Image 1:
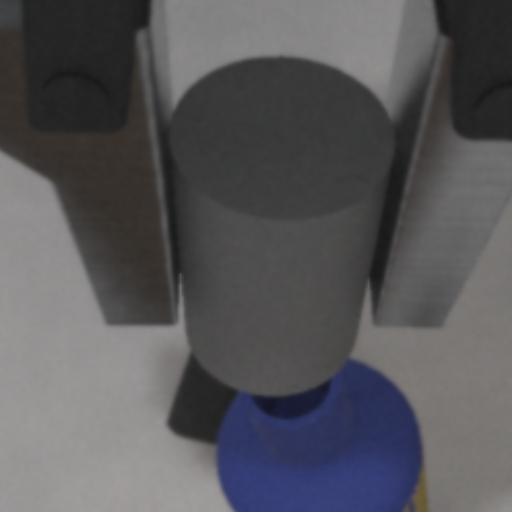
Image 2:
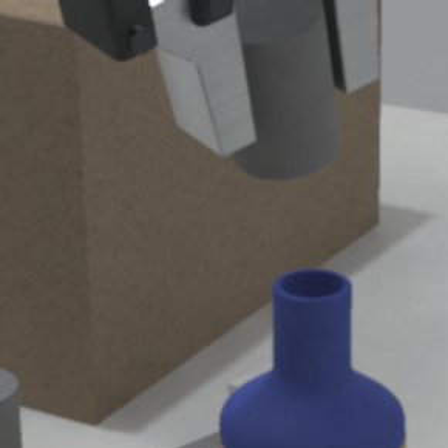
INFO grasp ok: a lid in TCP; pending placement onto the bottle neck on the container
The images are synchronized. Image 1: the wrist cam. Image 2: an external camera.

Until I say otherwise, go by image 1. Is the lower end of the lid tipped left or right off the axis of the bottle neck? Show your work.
Lower end at x=271, y=323
20 mm back along its center line: x=278, y=196
If it were straight, that would be at x=231, y=219
The difference has a component of 53.1 px right
At about 10.91 px/mm, that's 53.1 / 10.91 = 4.9 mm
Its back end leans asin(4.9 / 20) = 14° that way, so its lower end points left
=> Left
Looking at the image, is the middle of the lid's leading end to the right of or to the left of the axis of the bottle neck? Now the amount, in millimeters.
0.5 mm right
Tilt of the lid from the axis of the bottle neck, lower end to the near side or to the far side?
Near side
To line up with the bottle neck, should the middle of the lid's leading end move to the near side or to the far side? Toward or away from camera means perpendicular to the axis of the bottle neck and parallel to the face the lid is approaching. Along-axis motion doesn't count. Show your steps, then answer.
Image 1: lower end at x=271, y=323, bottle neck at x=289, y=380
Image 2: lower end at x=286, y=149, bottle neck at x=312, y=284
Let g be the gap along the axis, d the offset away from image 1's camera, and s the offset to the right in image 1
s ≈ 0.5 mm
In image 1 it looks 6.6 mm out along the axis: 0.45 g + 0.89 d = 6.6
In image 2 it looks 23.6 mm out along the axis: 0.91 g - 0.25 d - 0.33 s = 23.6
Solving: g = 24.7 mm, d = -5.1 mm
=> Far side
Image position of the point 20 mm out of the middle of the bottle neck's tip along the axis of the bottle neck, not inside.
x=261, y=309
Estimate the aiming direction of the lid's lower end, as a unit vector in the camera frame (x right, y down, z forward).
[-0.05, 0.46, 0.89]
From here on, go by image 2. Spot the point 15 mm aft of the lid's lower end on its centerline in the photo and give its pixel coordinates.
x=276, y=76
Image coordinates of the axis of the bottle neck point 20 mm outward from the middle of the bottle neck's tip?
x=311, y=180
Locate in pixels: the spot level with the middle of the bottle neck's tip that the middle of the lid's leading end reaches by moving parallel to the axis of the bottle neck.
x=287, y=277
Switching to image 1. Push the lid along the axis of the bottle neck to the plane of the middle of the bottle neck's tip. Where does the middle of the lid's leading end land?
x=305, y=410
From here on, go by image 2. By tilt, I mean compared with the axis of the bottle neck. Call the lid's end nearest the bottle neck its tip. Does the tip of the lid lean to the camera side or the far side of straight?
It leans to the far side, by 13°.
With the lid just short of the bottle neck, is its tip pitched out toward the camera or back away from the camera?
Back away from the camera
